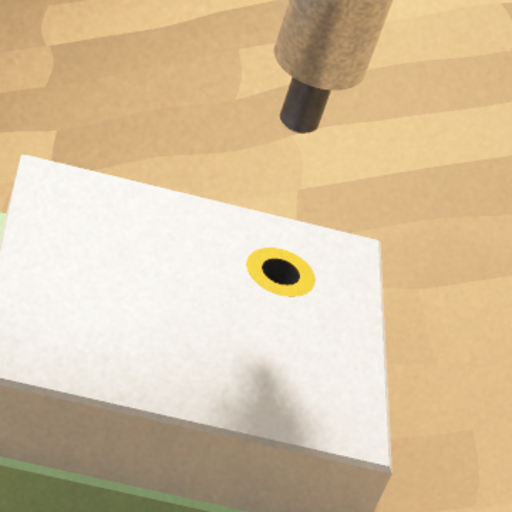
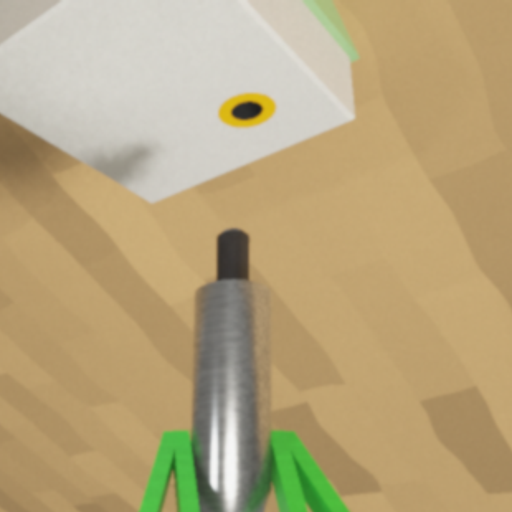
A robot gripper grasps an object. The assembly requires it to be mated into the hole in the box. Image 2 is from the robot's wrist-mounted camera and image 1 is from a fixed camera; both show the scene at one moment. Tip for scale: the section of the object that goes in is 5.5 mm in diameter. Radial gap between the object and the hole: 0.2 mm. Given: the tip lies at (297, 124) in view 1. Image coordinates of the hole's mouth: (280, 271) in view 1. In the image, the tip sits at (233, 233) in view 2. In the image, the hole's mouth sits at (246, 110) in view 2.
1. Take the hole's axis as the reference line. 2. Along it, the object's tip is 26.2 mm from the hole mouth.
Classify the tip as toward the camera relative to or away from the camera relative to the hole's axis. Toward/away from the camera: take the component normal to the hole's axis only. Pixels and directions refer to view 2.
Toward
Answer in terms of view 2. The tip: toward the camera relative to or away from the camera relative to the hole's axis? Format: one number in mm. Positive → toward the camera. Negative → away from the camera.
4.5
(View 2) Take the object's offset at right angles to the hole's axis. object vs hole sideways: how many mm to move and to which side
3.4 mm, right
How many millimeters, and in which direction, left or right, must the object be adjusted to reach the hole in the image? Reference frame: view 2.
3.4 mm, right
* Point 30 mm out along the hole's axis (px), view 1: (345, 109)
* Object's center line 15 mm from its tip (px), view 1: (328, 35)
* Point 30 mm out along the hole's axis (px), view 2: (254, 263)
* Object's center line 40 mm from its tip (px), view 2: (230, 469)
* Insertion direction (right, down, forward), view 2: [0.00, -0.97, 0.25]
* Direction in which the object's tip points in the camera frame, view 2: [0.05, -0.97, 0.25]
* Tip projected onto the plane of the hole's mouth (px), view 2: (227, 97)
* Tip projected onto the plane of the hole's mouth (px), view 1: (244, 265)
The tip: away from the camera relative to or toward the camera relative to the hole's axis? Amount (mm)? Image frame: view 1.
Toward, 1.8 mm
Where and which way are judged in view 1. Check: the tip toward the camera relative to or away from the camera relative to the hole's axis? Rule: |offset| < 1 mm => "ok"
Toward
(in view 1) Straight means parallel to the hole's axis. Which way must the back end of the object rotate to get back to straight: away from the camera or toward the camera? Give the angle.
Away from the camera, 3°
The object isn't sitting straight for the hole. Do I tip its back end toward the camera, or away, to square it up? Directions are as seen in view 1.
Away
